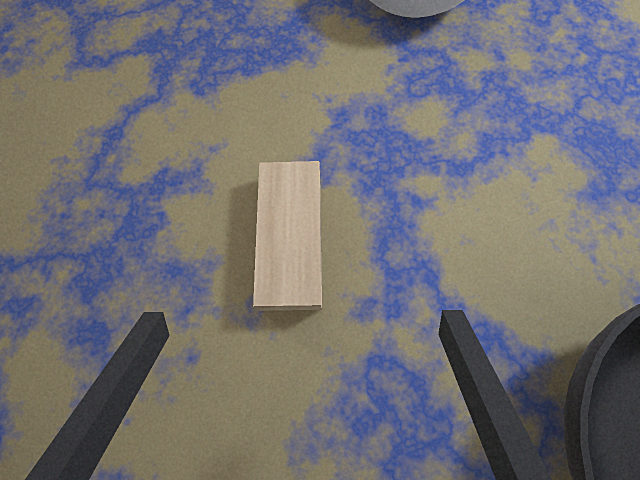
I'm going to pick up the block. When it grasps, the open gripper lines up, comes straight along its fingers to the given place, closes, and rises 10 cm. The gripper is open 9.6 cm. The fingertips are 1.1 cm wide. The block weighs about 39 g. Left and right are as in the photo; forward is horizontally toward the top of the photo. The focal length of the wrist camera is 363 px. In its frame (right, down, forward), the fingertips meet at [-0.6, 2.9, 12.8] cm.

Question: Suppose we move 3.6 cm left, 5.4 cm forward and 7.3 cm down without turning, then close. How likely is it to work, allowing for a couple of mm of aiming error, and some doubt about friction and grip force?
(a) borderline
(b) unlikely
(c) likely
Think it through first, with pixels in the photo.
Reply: Open fingertips: [173, 240] and [333, 238]
Their height above the table: 1.2 cm
Way in: clear.
The fingers overlap it by 1.7 cm from their tips.
Width at the pads: 3.7 cm
Once gripped, the pads press on it head-on.
Weight: about 39 g
Center of mass: [290, 234]
The pads can hold that.
Answer: c

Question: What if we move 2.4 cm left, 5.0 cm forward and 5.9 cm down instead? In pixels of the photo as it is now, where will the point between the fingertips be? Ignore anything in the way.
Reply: [269, 238]

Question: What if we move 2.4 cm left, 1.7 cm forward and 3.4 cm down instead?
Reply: [256, 289]

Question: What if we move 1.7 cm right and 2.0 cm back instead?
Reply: [351, 381]

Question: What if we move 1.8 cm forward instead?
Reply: [302, 271]
